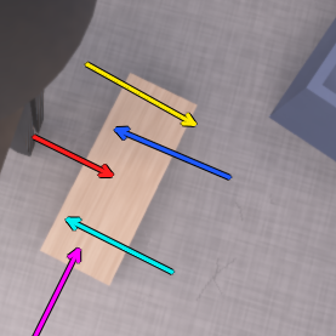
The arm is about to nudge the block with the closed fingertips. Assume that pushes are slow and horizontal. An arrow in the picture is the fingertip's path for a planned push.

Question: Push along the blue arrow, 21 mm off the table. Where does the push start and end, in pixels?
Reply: From (229, 177) to (116, 129)

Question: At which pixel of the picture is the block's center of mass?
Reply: (118, 180)

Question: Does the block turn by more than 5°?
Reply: Yes.
